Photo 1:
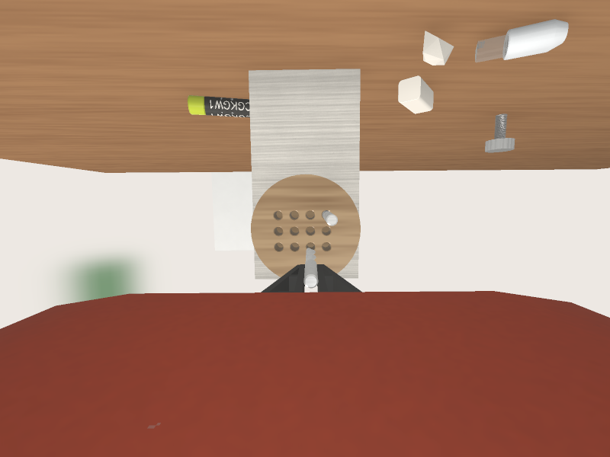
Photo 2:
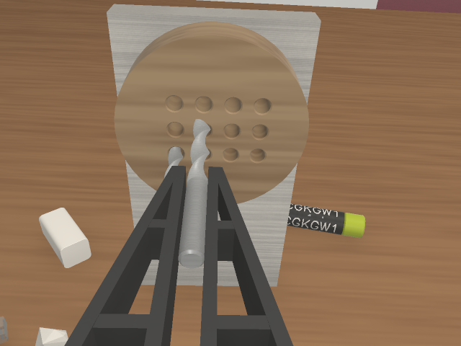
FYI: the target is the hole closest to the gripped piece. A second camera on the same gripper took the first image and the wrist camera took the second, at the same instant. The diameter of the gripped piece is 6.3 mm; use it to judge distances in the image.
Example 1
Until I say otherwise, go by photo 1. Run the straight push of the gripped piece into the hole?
Yes. It's lined up and straight, so slide it straight in.
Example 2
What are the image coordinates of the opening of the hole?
[310, 246]
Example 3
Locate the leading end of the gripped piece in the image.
[310, 251]
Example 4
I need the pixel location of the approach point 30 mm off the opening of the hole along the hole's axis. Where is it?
[310, 255]
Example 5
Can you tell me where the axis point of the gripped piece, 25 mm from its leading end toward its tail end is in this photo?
[310, 259]
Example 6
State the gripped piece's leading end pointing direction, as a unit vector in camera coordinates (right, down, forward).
[0.01, -0.11, 0.99]
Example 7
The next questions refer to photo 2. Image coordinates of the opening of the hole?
[203, 104]
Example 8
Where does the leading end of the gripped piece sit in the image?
[202, 124]
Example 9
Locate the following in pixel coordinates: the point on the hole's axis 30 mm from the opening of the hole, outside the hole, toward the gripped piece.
[200, 144]
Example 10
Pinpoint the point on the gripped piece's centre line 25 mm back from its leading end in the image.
[199, 162]
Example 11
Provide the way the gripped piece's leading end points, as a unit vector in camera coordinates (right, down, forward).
[-0.02, -0.58, 0.82]
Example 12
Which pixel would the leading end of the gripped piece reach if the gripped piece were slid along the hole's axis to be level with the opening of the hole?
[203, 104]
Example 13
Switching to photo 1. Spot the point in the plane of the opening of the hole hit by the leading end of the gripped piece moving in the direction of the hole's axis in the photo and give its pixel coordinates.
[310, 246]
